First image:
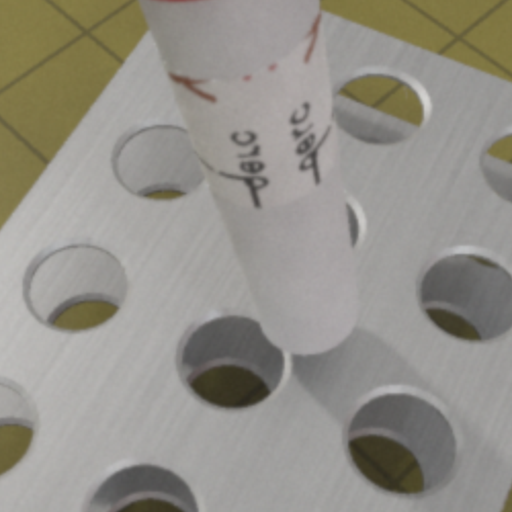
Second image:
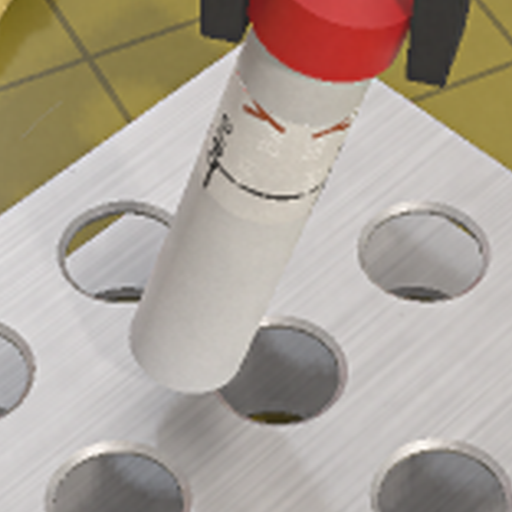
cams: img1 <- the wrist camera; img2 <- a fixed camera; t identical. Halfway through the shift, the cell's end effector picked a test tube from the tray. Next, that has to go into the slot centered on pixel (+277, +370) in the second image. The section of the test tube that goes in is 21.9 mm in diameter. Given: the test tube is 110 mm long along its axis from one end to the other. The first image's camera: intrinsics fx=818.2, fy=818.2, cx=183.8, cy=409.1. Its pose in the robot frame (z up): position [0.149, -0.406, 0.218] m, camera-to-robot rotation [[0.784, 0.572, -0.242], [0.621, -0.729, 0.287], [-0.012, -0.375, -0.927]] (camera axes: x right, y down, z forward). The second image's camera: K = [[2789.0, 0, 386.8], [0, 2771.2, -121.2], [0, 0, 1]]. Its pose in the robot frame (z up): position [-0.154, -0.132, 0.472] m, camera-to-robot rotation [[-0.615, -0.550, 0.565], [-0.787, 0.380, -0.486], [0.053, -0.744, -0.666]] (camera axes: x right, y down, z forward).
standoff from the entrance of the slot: 9.7 mm
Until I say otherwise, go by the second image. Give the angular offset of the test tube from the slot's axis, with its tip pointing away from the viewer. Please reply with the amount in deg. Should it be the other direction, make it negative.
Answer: 4
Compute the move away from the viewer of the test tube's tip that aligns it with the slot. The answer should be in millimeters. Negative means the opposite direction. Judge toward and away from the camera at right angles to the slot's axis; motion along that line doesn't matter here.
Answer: 2.3
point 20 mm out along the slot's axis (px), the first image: [237, 316]
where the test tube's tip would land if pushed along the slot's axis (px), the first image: [303, 332]
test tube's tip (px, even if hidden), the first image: [308, 311]
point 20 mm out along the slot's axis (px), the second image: [280, 302]
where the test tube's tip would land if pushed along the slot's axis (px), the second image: [184, 378]
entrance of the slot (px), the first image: [233, 358]
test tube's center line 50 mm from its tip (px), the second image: [253, 187]
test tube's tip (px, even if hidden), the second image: [185, 345]
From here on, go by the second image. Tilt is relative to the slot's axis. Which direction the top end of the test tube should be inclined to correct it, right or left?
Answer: It should be inclined to the left.
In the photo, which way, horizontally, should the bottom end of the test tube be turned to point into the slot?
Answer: Right
